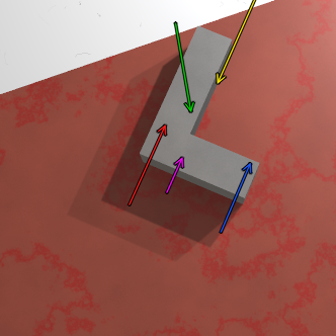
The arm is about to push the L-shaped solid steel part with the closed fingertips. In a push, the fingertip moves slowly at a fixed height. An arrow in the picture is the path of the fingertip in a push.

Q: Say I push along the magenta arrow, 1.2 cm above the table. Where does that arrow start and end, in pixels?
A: From (166, 192) to (182, 158)

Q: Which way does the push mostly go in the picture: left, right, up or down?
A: up

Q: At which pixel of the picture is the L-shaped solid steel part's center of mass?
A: (197, 124)

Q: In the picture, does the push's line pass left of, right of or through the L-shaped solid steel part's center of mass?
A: Through it

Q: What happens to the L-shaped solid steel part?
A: It slides along with almost no turn.
